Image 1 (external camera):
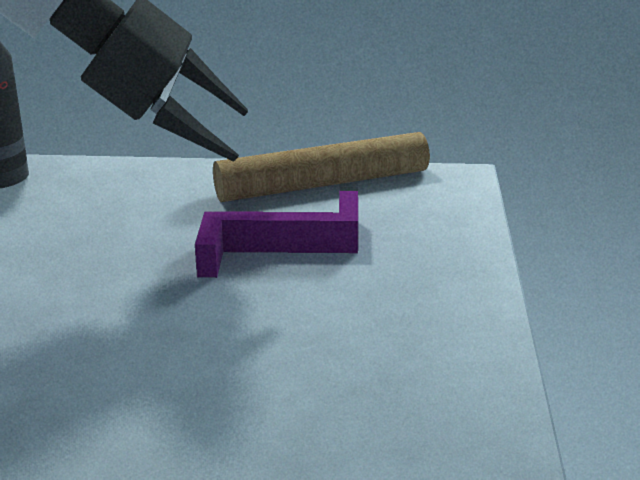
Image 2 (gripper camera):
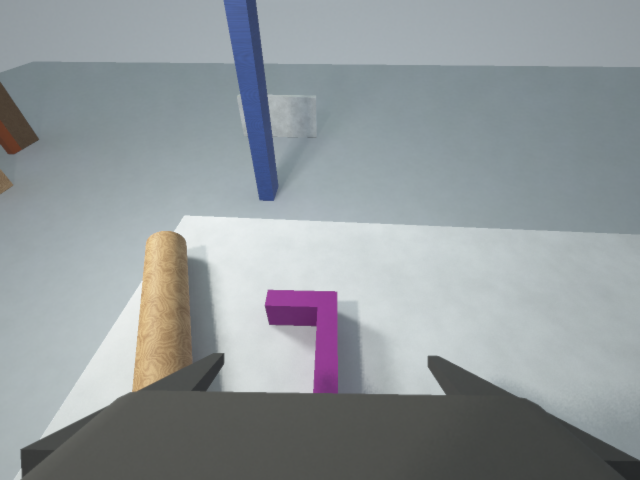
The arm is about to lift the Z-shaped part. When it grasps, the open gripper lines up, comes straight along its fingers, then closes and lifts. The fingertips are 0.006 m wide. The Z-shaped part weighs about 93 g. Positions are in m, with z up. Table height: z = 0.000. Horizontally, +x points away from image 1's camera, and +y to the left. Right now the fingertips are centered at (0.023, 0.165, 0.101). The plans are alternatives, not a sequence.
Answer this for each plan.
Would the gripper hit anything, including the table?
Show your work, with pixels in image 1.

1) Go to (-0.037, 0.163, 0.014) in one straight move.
Path of the gripper's tip: (241, 134) to (243, 267)
Height above the table: 0.101 m to 0.014 m
After 0.085 m, a finger hits the Z-shaped part at (246, 215).
Answer: Yes

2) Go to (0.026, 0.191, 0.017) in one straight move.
Path of the gripper's tip: (241, 134) to (214, 227)
Height above the table: 0.101 m to 0.017 m
After 0.074 m, a finger hits the Z-shaped part at (210, 243).
Answer: Yes
